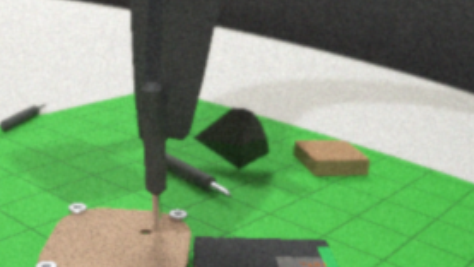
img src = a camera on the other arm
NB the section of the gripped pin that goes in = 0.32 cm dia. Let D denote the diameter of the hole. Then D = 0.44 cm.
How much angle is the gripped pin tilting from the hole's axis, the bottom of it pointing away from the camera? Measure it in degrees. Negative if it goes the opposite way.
0.9
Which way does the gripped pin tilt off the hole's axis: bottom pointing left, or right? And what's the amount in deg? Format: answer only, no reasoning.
3.1° right
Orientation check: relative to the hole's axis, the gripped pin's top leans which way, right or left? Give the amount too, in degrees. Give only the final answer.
3.1° left
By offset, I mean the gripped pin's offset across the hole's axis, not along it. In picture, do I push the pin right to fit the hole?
No
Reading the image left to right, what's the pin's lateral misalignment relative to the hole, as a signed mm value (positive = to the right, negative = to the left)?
+4 mm
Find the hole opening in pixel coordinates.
(145, 231)
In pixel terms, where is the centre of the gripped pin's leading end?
(157, 229)
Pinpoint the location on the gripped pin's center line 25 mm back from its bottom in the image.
(155, 162)
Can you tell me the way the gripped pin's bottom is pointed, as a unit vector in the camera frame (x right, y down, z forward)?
[0.05, 0.88, 0.47]
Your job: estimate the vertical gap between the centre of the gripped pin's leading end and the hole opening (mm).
2
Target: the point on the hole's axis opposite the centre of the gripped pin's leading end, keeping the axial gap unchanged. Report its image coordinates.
(145, 227)
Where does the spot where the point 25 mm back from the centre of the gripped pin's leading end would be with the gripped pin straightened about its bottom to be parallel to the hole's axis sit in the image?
(159, 162)
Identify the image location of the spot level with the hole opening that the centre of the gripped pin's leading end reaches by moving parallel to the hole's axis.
(157, 233)
